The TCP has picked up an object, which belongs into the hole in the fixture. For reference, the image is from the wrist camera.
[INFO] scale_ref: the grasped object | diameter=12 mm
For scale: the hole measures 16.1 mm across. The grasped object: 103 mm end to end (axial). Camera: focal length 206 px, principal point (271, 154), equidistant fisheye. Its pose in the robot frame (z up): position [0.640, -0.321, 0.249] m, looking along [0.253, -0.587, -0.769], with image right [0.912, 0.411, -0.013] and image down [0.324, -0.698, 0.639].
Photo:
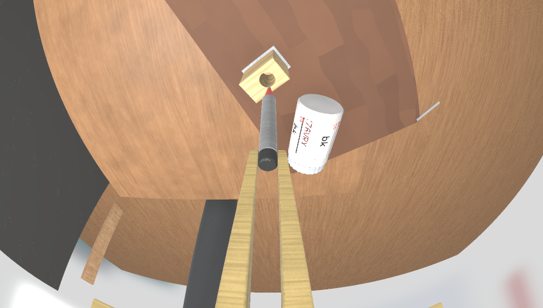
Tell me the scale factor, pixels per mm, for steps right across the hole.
1.0

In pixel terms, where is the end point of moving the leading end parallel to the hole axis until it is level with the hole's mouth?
(269, 84)

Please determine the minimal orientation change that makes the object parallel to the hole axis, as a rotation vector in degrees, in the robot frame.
[-6, -3, 0]

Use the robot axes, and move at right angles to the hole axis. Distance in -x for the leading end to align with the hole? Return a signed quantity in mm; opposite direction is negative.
4

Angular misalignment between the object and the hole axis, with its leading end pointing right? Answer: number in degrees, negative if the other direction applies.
-1

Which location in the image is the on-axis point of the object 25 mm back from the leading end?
(269, 98)

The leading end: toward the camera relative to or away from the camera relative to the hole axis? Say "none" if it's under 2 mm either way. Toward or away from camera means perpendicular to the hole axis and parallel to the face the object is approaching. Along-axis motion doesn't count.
away

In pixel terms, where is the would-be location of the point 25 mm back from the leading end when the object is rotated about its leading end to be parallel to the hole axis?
(268, 95)

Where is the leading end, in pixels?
(269, 85)

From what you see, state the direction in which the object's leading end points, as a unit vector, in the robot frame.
[-0.06, 0.10, -0.99]

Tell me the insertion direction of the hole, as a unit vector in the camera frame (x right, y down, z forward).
[0.01, -0.64, 0.77]

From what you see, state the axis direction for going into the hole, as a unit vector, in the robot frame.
[0.00, 0.00, -1.00]

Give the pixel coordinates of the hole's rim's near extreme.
(267, 72)

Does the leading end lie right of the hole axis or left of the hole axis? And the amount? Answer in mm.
right, 3 mm

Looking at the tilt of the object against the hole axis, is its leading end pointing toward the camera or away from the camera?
toward

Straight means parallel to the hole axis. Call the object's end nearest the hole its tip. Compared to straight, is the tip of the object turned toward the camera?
Yes

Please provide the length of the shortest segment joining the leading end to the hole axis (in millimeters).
6 mm
